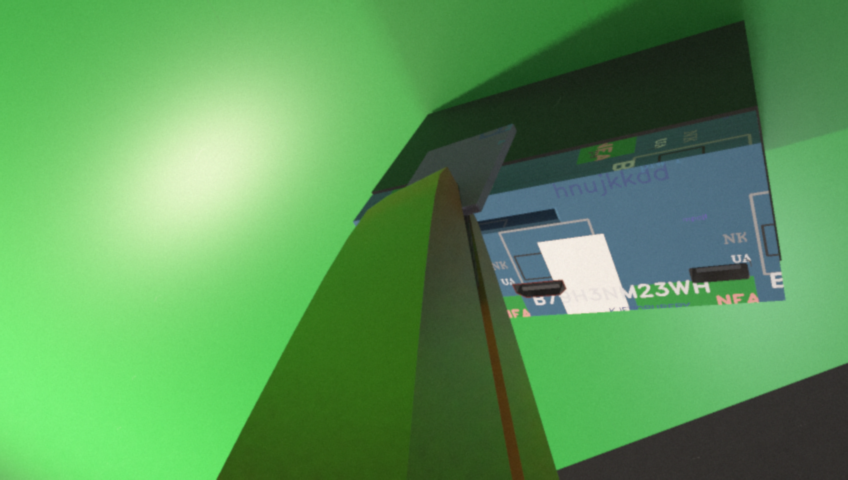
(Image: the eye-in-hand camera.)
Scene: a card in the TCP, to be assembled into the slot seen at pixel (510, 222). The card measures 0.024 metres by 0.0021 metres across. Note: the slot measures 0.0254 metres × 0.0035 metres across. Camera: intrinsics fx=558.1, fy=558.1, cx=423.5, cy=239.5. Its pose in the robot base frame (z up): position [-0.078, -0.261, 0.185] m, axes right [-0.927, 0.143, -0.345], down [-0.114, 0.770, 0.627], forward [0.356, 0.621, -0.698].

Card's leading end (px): (470, 141)
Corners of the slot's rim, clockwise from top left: (465, 224), (553, 209), (558, 220), (470, 234)
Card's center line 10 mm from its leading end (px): (458, 163)
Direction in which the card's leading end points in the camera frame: [0.33, -0.63, 0.70]

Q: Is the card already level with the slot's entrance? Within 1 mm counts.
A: Yes
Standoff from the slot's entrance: 0.3 mm
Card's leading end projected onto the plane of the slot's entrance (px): (471, 140)

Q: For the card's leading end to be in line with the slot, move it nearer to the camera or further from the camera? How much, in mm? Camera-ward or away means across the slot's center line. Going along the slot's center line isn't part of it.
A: Further, 18.5 mm

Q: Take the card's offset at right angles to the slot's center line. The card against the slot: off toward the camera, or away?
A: toward the camera

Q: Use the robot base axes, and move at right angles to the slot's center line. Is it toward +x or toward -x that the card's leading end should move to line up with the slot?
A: -x

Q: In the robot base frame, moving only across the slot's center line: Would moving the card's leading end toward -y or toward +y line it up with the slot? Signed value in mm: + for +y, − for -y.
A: 24.3

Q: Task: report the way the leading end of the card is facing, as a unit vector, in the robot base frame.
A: [0.01, 0.00, -1.00]

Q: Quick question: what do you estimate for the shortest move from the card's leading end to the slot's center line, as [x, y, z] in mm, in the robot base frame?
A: [-8.6, 24.3, 0.0]

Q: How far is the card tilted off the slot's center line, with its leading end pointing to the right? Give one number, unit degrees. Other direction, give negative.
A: -1

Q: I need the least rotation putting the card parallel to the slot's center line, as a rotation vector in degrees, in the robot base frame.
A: [0, 1, 0]

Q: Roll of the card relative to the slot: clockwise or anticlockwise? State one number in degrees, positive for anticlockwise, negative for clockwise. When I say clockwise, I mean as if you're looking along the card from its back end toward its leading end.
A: 3

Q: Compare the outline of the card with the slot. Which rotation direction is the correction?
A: Clockwise
